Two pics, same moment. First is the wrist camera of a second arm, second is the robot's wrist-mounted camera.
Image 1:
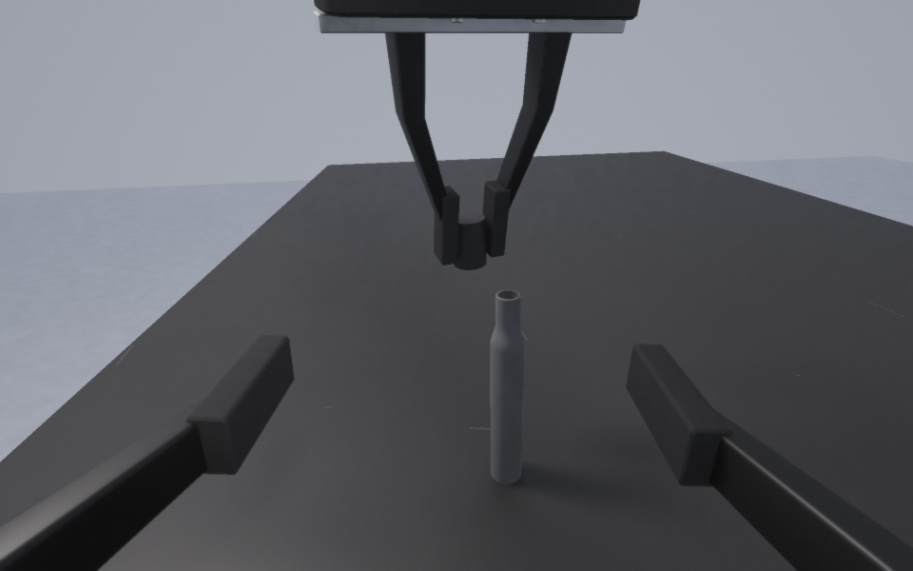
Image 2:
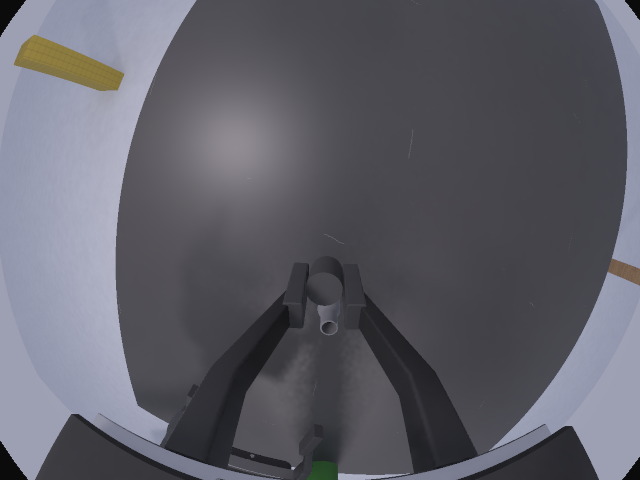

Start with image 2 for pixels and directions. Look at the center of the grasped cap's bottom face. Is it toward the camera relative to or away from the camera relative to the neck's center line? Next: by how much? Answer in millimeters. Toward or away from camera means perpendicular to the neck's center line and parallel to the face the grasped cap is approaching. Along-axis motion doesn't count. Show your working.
Image 2: leading end at x=326, y=270, neck at x=329, y=328
Image 1: leading end at x=470, y=263, neck at x=508, y=294
Let g be the gap along the axis, d the offset away from image 2's camera, and s the offset to the right in image 2
s ≈ -1.3 mm
In image 2 it looks -33.0 mm out along the axis: 0.54 g + 0.84 d + 0.01 s = -33.0
In image 1 it looks 16.5 mm out along the axis: 0.91 g - 0.37 d + 0.2 s = 16.5
Solving: g = 1.9 mm, d = -40.5 mm
Answer: 40.5 mm toward
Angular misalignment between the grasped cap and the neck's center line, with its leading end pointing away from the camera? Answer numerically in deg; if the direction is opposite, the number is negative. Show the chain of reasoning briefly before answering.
If it were straight, the grasped cap would be seen about 19° from end-on
It's seen about 21° from end-on
Its back end leans 21 - 19 = 2° away from the camera, so its leading end points toward the camera
Answer: -2
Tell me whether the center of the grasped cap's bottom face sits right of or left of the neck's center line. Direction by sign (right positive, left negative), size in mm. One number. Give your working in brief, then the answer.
Leading end at x=326, y=270, neck at x=329, y=328
Gap along the axis ≈ 2.0 mm
Pushed straight on, it lands at x=326, y=269
Its miss has a component of 2.1 px left
Scale that way ≈ 1.63 px/mm
Offset = 2.1 / 1.63 = 1.3 mm
Answer: -1.3
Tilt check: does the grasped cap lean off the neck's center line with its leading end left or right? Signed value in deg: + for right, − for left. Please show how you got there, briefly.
Leading end at x=326, y=270
20 mm back along its center line: x=324, y=285
If it were straight, that would be at x=326, y=283
The difference has a component of 2.0 px left
At about 2.01 px/mm, that's 2.0 / 2.01 = 1.0 mm
Its back end leans asin(1.0 / 20) = 3° that way, so its leading end points right
Answer: 3
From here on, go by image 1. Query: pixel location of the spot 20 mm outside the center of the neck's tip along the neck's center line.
x=508, y=254
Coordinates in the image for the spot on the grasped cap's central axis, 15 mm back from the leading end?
x=468, y=237
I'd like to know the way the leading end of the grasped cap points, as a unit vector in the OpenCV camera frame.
[0.06, 0.89, 0.46]
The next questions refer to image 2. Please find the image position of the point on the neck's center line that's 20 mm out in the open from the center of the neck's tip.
x=329, y=346
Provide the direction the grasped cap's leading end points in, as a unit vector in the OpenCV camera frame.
[0.06, -0.23, 0.97]
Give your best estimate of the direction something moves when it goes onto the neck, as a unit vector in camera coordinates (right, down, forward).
[0.01, -0.20, 0.98]
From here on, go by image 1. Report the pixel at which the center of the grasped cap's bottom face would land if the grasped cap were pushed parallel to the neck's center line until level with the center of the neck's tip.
x=470, y=266
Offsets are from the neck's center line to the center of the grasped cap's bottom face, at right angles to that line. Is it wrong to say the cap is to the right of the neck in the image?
Yes
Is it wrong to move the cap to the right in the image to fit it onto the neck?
No
